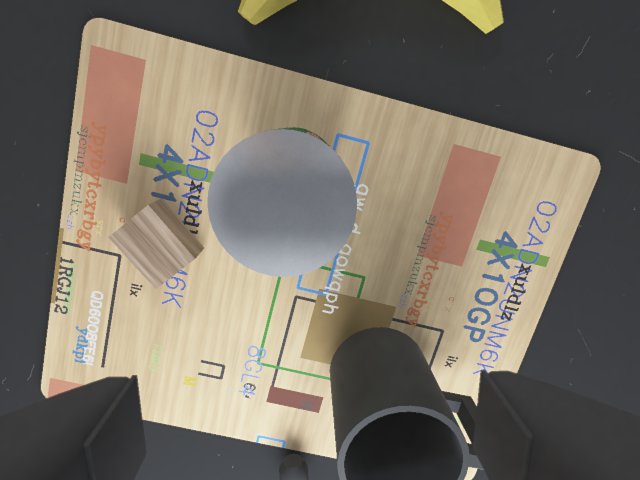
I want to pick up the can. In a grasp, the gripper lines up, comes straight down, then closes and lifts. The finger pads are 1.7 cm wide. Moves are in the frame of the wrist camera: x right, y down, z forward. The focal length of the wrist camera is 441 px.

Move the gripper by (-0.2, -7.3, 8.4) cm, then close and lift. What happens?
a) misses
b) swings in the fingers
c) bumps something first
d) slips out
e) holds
d

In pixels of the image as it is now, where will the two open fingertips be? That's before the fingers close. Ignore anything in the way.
(226, 137) and (393, 136)

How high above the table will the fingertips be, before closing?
11.5 cm
